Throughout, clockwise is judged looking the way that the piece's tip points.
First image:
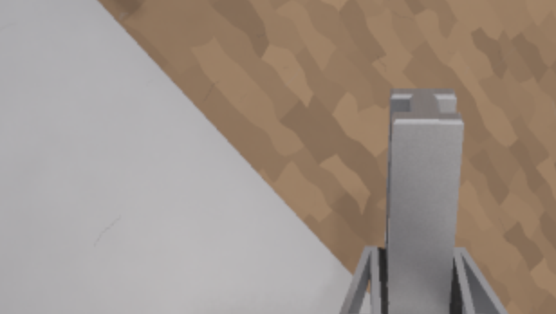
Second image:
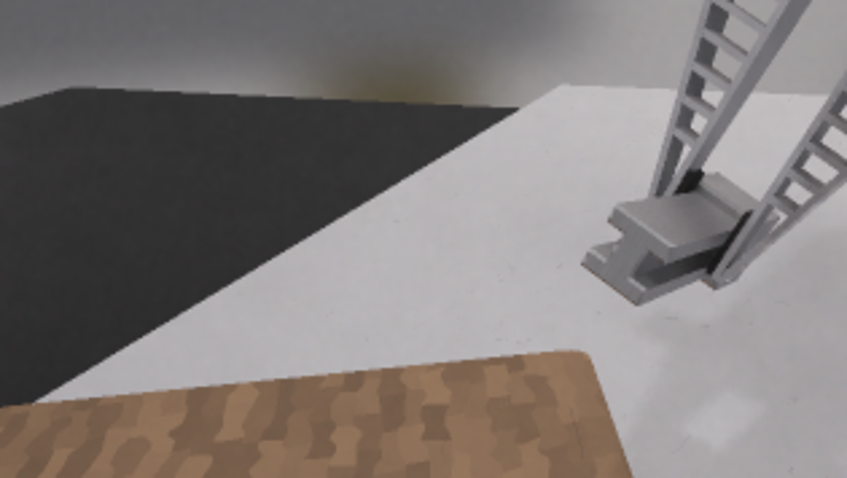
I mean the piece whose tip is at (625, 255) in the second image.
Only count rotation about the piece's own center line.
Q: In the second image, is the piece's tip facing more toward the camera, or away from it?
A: Toward
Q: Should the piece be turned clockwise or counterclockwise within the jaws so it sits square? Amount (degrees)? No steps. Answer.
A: 0°
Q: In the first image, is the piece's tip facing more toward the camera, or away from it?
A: Toward
